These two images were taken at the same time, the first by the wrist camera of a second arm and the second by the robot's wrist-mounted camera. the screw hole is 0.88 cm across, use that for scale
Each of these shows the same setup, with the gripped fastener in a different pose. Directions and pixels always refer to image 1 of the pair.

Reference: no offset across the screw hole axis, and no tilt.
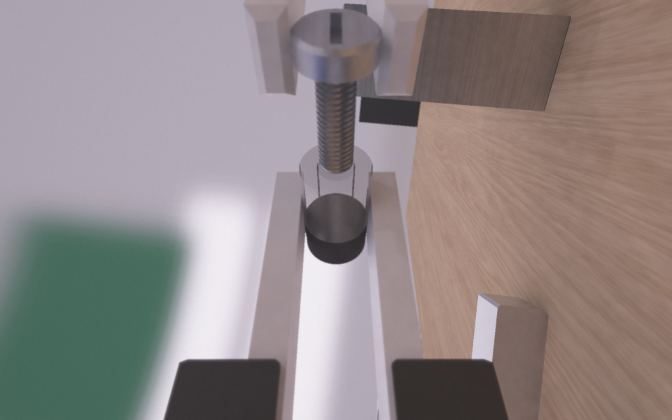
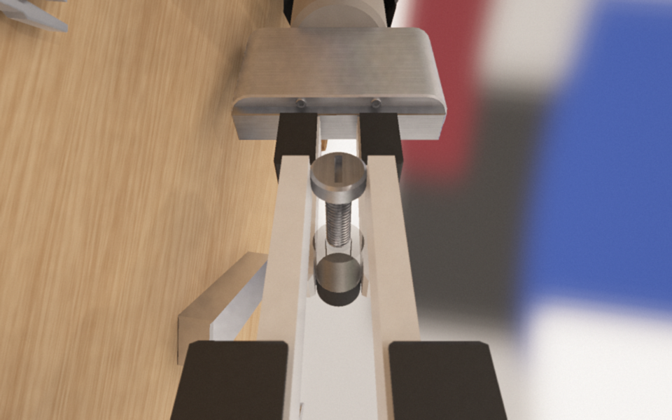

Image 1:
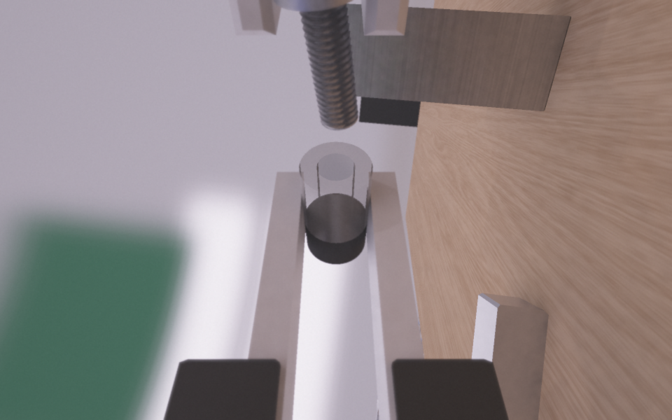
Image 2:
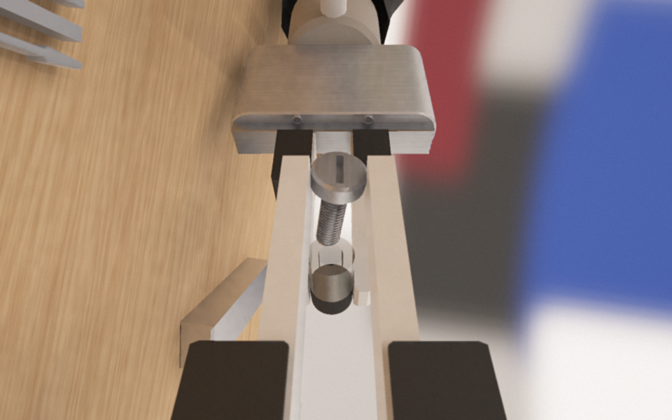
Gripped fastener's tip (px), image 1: x=339, y=118
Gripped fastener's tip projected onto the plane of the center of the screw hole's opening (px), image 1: x=339, y=161
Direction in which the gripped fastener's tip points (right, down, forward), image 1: [0.13, 0.63, 0.77]
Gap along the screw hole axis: 12.2 mm

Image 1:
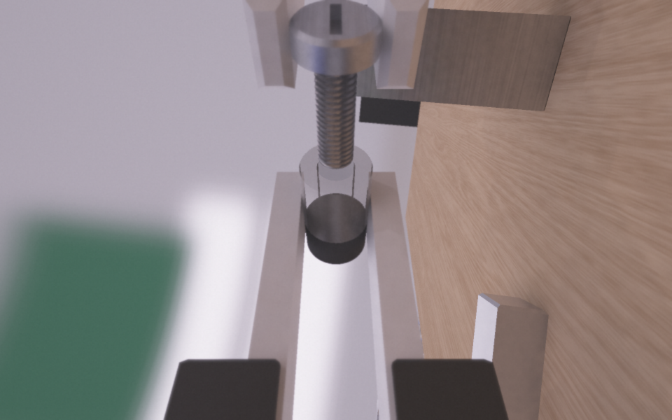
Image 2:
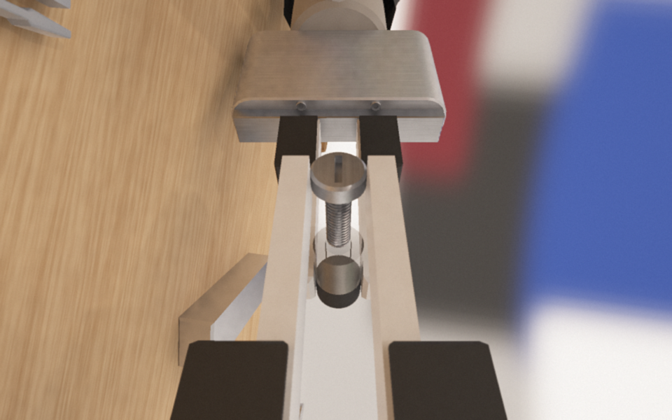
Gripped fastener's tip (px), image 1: x=335, y=157
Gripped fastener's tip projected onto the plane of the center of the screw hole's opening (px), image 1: x=335, y=166
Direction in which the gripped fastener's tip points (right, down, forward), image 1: [0.00, 0.62, 0.78]
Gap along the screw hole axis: 2.9 mm

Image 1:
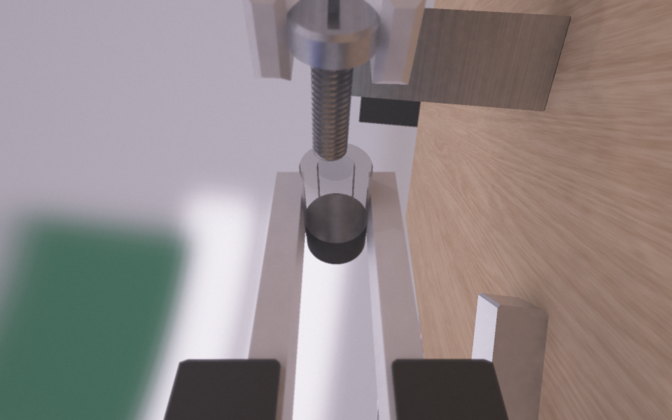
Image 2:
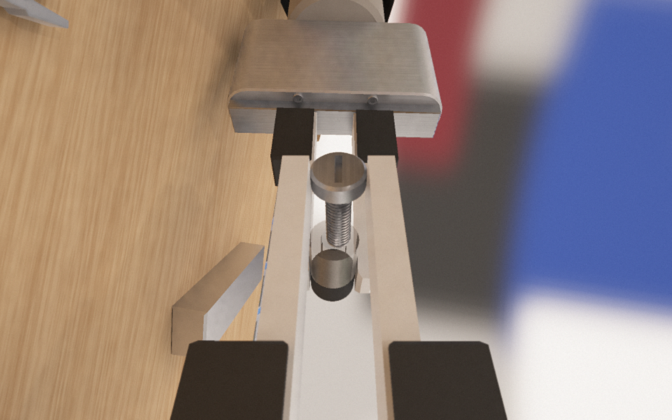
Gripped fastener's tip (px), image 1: x=329, y=149
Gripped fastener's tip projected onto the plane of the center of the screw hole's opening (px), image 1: x=330, y=160
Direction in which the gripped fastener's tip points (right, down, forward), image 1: [-0.03, 0.60, 0.80]
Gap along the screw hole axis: 3.3 mm

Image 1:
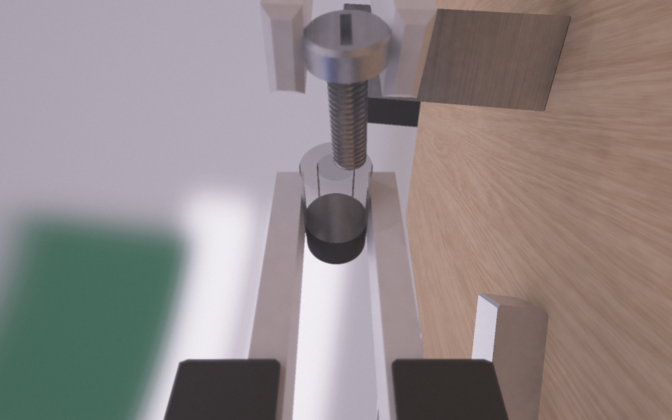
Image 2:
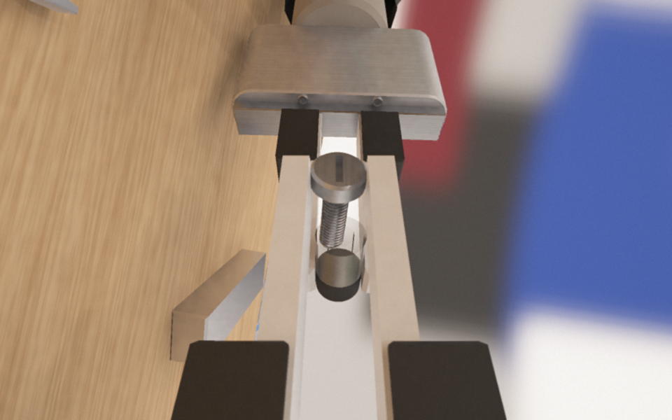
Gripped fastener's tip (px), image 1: x=349, y=158
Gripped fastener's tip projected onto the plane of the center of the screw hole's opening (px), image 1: x=349, y=159
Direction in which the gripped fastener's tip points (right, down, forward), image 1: [0.05, 0.61, 0.79]
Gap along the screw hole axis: 0.3 mm

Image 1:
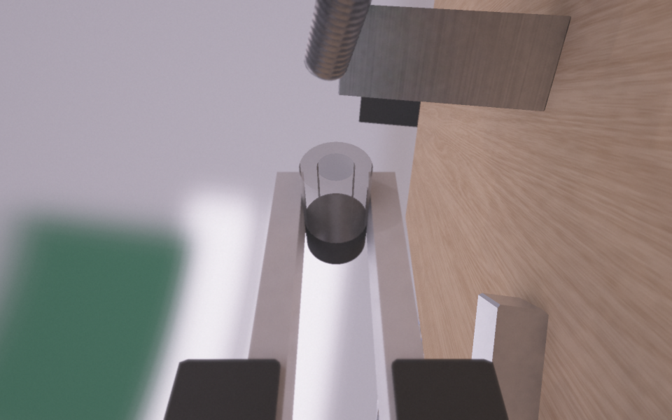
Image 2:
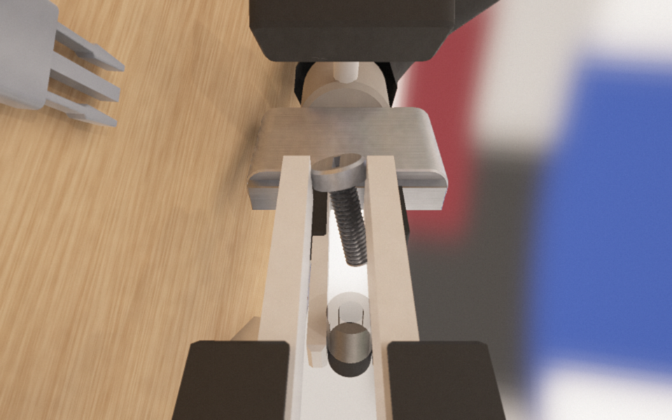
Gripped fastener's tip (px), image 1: x=325, y=63
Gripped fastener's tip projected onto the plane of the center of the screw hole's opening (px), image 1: x=328, y=166
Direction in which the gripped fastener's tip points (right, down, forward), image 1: [-0.21, 0.34, 0.92]
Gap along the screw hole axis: 25.6 mm
